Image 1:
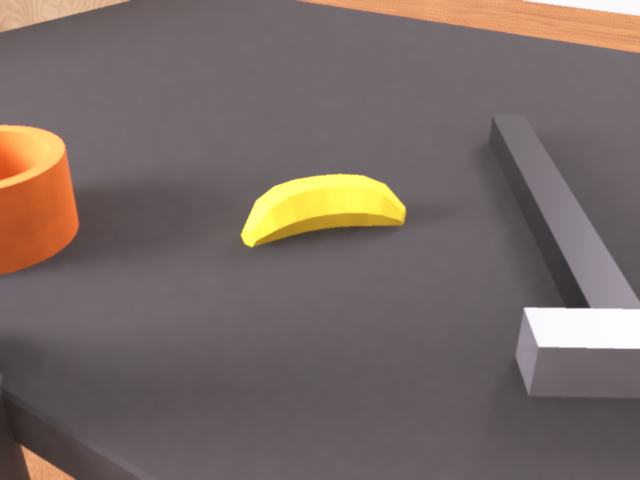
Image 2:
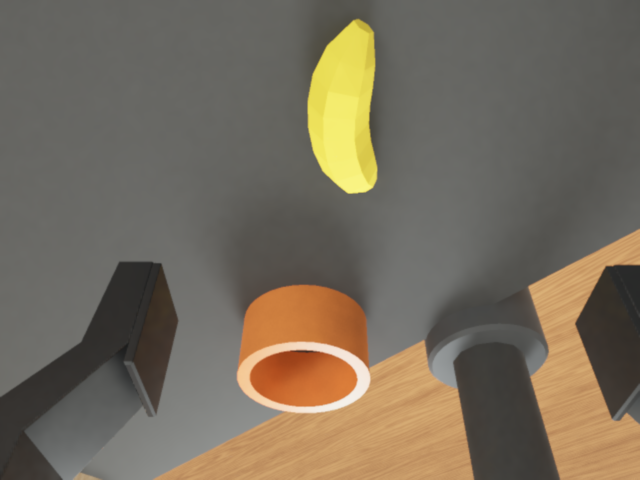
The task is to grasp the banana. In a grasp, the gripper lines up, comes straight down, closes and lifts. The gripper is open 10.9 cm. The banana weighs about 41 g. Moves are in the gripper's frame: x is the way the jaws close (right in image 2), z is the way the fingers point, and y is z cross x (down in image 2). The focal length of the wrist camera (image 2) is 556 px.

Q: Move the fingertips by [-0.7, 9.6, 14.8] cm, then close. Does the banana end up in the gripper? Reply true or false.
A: false

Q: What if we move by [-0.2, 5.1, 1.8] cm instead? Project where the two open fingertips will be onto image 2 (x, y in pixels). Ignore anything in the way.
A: [203, 345] and [516, 347]
